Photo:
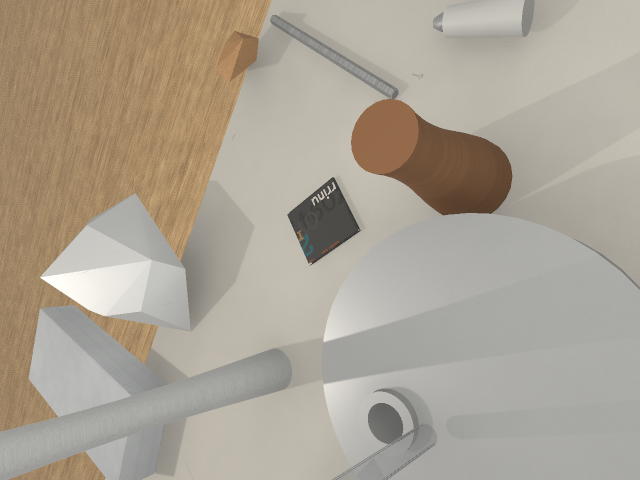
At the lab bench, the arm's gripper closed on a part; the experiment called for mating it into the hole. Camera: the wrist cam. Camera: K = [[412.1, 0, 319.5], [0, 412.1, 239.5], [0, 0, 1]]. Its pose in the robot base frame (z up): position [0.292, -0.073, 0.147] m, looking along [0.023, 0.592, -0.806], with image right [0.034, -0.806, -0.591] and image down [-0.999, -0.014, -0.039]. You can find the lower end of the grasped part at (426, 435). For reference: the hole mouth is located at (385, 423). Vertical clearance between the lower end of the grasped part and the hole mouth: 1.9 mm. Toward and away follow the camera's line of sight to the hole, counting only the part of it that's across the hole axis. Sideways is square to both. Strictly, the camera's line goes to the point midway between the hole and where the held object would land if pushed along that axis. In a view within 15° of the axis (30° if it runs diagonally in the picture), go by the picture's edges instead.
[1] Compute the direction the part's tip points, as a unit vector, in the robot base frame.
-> [0.02, -0.11, -0.99]
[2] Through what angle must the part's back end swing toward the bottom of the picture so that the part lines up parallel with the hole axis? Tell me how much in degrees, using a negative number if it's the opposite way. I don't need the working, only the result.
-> 4
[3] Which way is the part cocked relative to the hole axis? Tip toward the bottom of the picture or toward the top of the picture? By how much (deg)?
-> down, 4 degrees
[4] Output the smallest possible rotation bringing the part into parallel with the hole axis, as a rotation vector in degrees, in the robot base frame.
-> [6, 1, 0]
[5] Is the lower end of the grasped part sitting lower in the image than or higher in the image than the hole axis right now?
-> lower
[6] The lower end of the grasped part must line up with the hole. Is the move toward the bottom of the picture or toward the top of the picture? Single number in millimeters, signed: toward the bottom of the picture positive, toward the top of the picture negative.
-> -8.8
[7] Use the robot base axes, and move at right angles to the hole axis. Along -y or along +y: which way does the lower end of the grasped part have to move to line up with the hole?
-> +y
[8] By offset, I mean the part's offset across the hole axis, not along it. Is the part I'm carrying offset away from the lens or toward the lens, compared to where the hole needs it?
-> It's offset toward the lens.
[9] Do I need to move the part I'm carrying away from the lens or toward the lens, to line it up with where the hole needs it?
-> I need to move it away from the lens.
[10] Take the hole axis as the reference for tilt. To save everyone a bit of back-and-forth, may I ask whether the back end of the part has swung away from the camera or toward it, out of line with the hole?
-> Away
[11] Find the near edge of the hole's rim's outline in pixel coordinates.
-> (398, 412)
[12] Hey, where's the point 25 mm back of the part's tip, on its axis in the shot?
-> (371, 472)
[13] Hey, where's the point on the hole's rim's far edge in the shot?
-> (372, 433)
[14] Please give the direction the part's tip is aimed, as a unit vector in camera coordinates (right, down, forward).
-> [0.68, 0.02, 0.73]
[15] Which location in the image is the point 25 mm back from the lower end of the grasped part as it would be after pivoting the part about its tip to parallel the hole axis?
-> (382, 474)
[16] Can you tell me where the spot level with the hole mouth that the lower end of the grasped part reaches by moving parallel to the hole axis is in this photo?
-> (429, 432)
